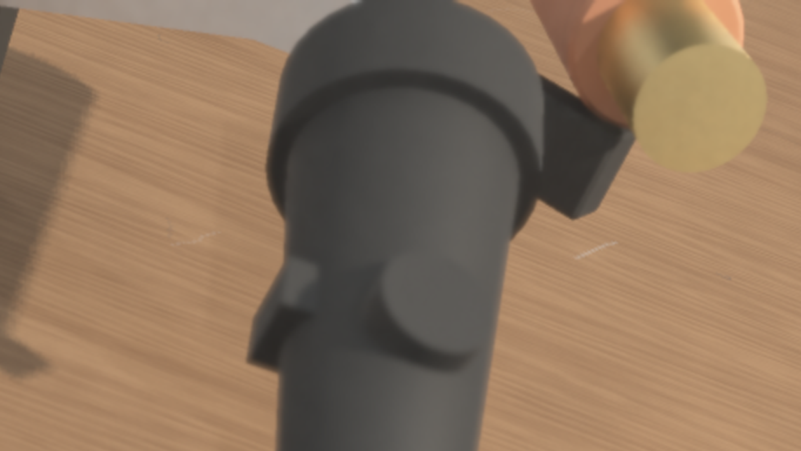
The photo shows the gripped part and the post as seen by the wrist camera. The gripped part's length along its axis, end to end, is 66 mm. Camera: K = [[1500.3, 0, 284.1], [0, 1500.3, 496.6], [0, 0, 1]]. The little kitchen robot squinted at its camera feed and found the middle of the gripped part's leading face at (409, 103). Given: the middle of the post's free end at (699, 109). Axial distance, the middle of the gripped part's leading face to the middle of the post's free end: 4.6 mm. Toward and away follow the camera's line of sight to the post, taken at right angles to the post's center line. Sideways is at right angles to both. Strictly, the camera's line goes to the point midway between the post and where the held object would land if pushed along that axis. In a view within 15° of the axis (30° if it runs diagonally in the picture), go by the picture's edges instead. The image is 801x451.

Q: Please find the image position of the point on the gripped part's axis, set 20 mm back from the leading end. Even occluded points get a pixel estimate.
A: (394, 260)

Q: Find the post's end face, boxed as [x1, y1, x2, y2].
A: [633, 44, 766, 172]

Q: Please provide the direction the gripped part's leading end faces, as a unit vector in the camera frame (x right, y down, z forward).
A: [0.11, -0.81, 0.57]

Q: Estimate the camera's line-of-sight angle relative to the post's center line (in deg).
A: 25

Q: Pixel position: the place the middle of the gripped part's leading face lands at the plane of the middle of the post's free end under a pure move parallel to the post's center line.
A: (405, 87)

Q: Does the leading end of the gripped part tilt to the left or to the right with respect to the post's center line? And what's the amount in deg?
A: 16° right

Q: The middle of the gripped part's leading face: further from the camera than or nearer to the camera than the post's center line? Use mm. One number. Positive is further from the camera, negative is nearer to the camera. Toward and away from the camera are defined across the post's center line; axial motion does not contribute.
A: -16.1

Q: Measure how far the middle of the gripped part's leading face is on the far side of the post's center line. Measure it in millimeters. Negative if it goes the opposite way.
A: -16.1

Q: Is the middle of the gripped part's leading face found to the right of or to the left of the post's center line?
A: Left

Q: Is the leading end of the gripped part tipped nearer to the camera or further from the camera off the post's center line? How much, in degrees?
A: 15° nearer

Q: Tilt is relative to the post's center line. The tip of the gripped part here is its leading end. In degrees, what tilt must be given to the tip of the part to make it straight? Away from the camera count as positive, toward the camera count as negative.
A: +15°
